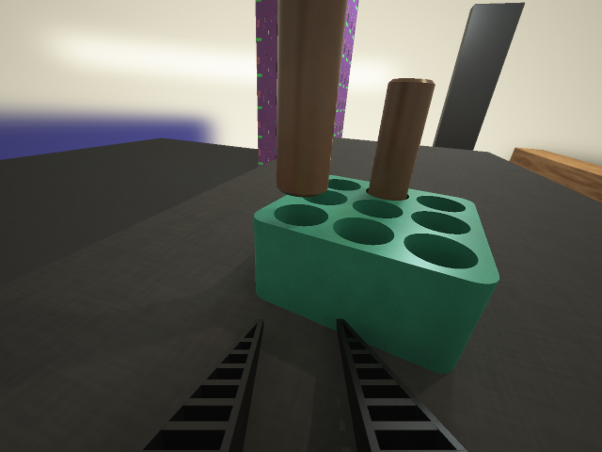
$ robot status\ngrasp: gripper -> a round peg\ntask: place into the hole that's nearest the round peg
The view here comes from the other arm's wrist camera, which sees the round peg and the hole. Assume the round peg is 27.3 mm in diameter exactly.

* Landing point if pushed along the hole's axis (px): (300, 215)
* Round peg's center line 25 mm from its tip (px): (304, 140)
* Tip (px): (301, 189)
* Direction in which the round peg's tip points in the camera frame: [-0.05, 0.89, 0.45]
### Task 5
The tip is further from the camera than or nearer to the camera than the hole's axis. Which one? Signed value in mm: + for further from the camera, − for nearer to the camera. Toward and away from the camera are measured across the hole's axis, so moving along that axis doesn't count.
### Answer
-2
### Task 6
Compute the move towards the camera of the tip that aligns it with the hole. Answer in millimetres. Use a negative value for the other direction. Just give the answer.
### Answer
-2
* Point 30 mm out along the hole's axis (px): (304, 160)
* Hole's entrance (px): (301, 214)
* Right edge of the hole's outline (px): (328, 215)
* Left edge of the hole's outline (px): (273, 212)
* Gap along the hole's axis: 15 mm
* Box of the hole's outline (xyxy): [273, 204, 328, 226]
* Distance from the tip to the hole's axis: 2 mm
